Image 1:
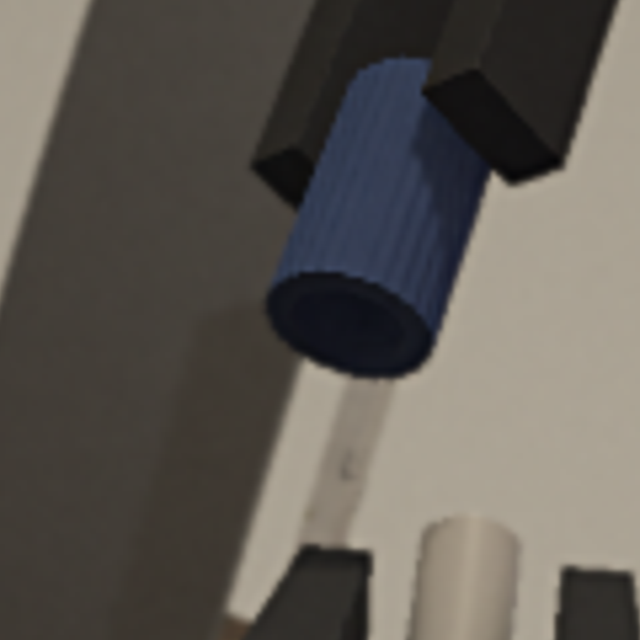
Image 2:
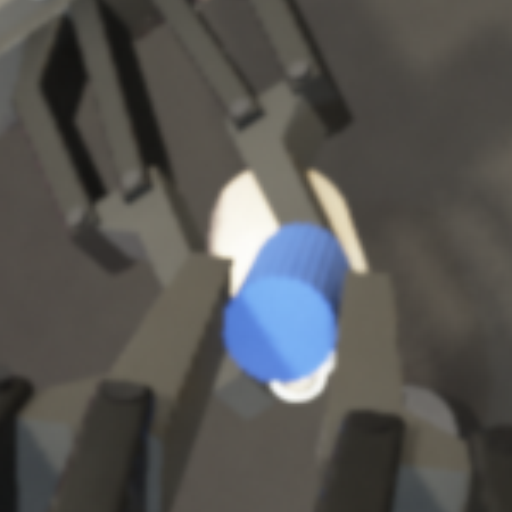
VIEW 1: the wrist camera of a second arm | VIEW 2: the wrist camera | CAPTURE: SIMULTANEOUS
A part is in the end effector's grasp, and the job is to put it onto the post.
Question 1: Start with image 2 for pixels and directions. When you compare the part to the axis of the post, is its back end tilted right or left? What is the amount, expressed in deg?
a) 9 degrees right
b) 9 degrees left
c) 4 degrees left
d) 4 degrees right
b

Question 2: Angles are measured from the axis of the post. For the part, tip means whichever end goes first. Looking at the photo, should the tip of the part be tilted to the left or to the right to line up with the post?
To the left.

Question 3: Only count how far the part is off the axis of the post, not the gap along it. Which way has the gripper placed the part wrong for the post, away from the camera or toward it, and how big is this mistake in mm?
Toward the camera, 23.3 mm.
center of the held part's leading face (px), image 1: [348, 327]
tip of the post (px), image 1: [471, 543]
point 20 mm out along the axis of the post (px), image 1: [489, 389]
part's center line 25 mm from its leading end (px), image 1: [416, 139]
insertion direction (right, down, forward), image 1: [-0.08, 0.84, -0.54]
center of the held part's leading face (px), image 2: [301, 271]
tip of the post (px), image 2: [297, 374]
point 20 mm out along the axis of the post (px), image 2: [303, 419]
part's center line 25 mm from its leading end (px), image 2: [282, 322]
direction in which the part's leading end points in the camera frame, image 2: [0.08, -0.31, 0.95]
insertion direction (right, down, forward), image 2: [-0.08, -0.30, 0.95]
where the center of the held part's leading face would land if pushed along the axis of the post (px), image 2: [298, 253]
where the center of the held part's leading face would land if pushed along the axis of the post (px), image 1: [332, 413]

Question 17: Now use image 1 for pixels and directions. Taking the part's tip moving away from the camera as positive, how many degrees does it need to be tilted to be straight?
-5°
